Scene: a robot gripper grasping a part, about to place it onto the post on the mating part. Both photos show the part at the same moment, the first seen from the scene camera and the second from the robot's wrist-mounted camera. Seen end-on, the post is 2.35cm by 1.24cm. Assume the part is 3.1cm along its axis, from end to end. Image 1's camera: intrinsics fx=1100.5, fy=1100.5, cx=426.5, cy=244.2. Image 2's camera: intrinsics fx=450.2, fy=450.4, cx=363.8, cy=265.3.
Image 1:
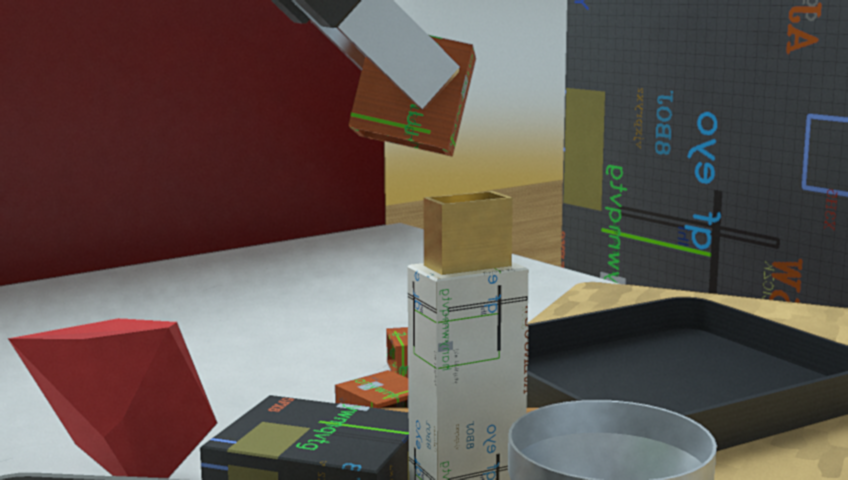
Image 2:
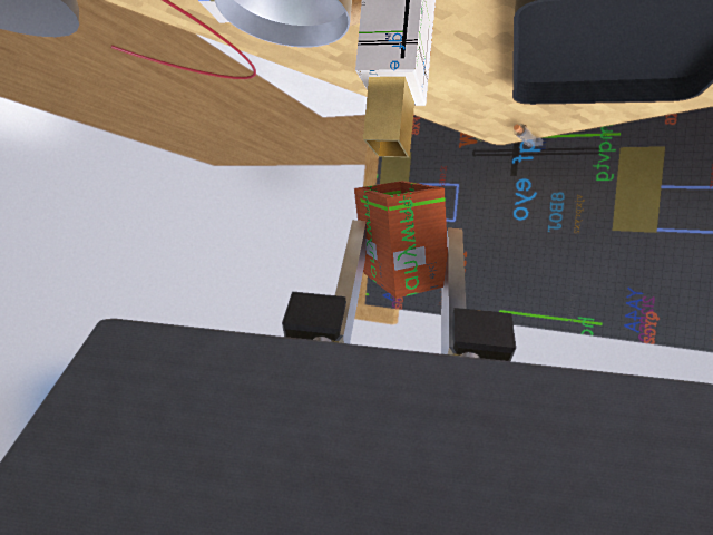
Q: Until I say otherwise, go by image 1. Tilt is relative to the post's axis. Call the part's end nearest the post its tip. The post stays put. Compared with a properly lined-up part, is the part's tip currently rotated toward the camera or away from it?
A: The tip is rotated 15° toward the camera.
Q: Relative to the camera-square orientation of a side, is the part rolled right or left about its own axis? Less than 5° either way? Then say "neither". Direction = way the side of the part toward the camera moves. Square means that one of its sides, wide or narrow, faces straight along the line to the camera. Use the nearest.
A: left
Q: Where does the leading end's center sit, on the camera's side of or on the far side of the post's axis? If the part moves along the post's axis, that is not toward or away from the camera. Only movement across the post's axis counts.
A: camera's side
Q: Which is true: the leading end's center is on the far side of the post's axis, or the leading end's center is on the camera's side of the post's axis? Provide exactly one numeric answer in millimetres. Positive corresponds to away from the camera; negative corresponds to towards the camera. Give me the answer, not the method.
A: -1.0
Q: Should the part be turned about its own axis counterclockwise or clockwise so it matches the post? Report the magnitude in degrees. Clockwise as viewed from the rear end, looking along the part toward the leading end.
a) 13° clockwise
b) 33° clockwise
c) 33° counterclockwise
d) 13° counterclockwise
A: c
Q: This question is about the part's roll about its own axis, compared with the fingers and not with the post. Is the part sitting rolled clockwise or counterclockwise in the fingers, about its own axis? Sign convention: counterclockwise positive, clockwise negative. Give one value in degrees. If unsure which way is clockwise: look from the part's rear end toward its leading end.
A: -26
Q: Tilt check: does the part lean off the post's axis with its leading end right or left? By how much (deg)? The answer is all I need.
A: left, 14°
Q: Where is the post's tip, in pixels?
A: [467, 197]
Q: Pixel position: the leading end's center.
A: [401, 141]
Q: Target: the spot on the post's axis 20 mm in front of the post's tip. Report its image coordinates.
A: [468, 130]
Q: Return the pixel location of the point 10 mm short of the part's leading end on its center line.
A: [409, 108]
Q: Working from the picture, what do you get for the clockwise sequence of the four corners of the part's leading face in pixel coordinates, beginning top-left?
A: [348, 125], [447, 148], [452, 157], [358, 135]
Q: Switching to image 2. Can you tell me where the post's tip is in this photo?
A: [387, 149]
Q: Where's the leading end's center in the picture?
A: [395, 187]
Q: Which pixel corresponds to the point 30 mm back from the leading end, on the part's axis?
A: [403, 277]
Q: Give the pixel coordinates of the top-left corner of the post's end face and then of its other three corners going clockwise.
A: [362, 139], [399, 140], [409, 157], [377, 156]
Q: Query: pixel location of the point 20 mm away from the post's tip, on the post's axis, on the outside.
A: [382, 204]
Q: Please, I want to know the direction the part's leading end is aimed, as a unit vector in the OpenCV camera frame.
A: [-0.11, -0.95, -0.29]
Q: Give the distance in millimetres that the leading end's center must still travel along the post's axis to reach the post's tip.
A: 16.8 mm
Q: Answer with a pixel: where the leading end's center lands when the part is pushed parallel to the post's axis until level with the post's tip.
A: [400, 134]
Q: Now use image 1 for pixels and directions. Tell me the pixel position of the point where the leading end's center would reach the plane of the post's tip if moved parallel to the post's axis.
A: [402, 198]
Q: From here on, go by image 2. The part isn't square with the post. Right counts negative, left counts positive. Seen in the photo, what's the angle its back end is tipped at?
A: -11°
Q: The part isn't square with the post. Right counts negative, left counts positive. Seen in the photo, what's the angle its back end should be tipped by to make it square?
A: 11°
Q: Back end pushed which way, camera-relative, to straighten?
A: Toward the camera.
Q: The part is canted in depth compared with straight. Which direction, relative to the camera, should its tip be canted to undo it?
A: Away from the camera
